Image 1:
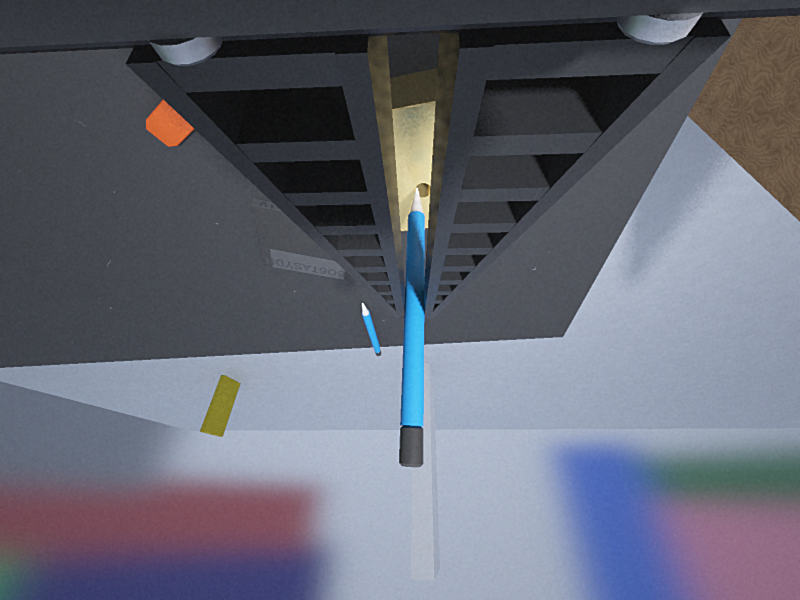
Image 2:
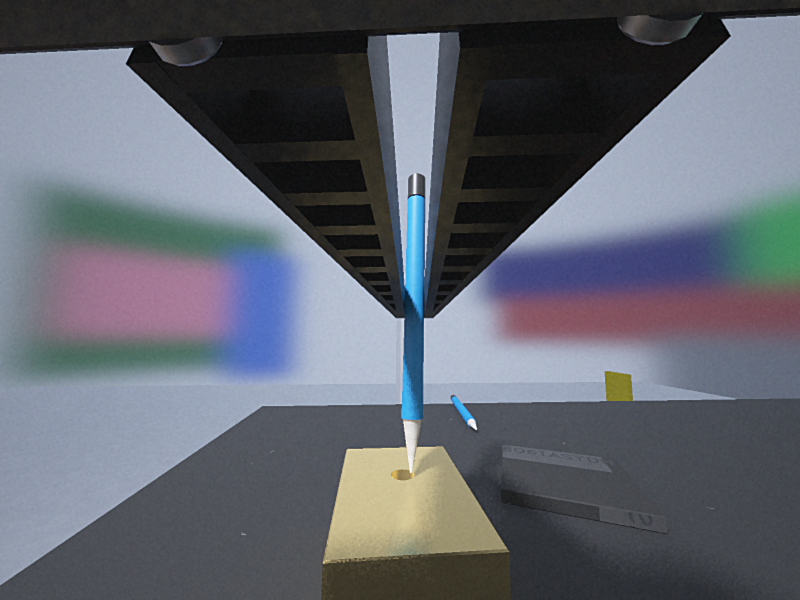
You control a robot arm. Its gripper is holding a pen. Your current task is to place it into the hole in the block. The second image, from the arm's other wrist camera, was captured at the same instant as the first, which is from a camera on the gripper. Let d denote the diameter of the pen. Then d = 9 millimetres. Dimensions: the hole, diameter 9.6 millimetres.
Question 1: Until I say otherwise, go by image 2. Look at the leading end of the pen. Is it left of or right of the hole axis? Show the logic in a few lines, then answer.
Leading end at (411, 472), hole at (402, 474)
Gap along the axis ≈ 2.3 mm
Pushed straight in, it lands at (411, 478)
Its miss has a component of 8.6 px right
Scale that way ≈ 2.5 px/mm
Offset = 8.6 / 2.5 = 3.4 mm
=> Right

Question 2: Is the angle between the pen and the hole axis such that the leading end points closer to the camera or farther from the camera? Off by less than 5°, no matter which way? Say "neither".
Closer

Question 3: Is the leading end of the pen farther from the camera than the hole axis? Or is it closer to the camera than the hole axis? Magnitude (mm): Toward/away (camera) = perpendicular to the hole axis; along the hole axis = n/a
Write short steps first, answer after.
Image 2: leading end at (411, 472), hole at (402, 474)
Image 1: leading end at (416, 188), hole at (423, 190)
Let g be the gap along the axis, d the offset away from image 2's camera, and s the offset to the right in image 2
s ≈ 3.5 mm
In image 2 it looks 0.9 mm out along the axis: 0.91 g + 0.41 d - 0.01 s = 0.9
In image 1 it looks -1.1 mm out along the axis: 0.58 g + 0.81 d - 0.01 s = -1.1
Solving: g = 2.4 mm, d = -3.0 mm
=> Closer, 3.0 mm
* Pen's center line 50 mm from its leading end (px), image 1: (415, 264)
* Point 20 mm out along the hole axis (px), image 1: (423, 213)
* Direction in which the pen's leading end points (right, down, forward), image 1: [0.04, -0.90, 0.43]
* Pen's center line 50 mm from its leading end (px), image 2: (413, 345)
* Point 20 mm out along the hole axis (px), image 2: (402, 423)
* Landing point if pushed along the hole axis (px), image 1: (416, 186)
